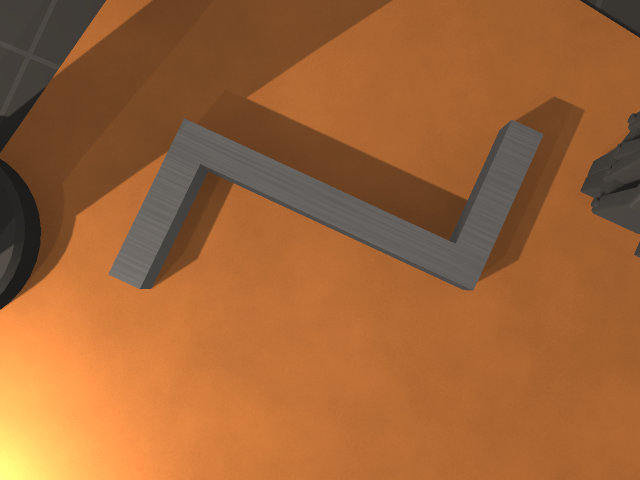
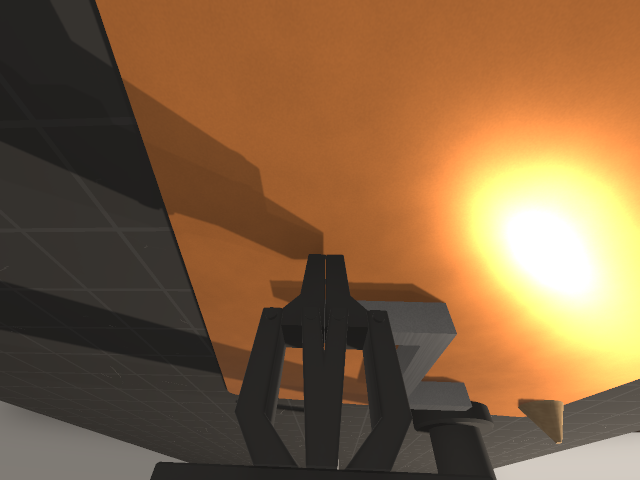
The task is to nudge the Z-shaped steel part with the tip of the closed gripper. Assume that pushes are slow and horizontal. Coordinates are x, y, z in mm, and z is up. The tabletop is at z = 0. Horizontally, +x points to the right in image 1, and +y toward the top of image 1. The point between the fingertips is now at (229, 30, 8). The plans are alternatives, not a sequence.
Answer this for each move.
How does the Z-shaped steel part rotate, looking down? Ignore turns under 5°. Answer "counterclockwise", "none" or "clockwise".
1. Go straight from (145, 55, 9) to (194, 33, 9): clockwise
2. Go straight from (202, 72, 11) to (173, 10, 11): clockwise
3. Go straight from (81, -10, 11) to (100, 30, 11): none
